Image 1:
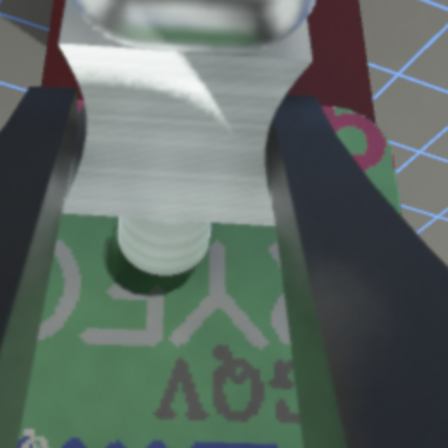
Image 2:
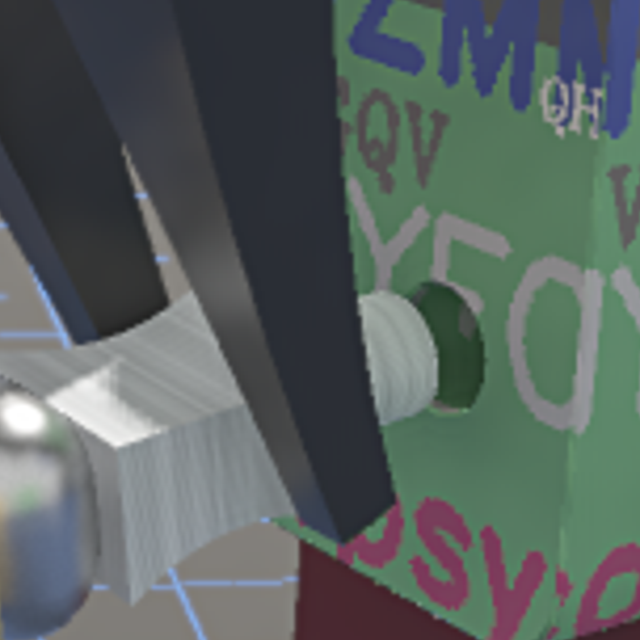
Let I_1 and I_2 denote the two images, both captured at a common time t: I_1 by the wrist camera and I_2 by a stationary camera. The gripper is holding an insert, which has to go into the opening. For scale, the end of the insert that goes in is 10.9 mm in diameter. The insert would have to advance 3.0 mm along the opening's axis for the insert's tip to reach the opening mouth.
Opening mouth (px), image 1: (151, 253)
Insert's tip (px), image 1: (163, 239)
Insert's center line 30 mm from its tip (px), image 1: (182, 46)
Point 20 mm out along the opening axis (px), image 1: (152, 157)
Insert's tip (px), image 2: (401, 350)
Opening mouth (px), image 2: (439, 349)
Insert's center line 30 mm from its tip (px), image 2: (99, 456)
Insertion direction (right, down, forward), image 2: [0.79, -0.13, 0.60]
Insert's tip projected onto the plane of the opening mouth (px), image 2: (428, 345)
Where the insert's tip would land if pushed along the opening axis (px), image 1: (163, 252)
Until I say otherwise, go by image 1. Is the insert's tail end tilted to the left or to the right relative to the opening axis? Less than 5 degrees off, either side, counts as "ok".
ok
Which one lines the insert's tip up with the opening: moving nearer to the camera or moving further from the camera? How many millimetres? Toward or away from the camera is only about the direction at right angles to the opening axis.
Nearer, 0.1 mm
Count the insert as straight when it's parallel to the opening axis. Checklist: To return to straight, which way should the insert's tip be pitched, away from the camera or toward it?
The tip should be pitched 8.5° away from the camera.
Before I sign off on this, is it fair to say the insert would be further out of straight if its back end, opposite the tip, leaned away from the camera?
Yes
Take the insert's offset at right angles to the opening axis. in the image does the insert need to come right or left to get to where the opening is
left
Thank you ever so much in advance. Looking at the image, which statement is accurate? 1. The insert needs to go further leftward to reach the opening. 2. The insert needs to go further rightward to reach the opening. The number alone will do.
1
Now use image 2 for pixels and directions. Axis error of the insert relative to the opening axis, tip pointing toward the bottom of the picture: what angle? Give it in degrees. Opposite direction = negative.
-6.6
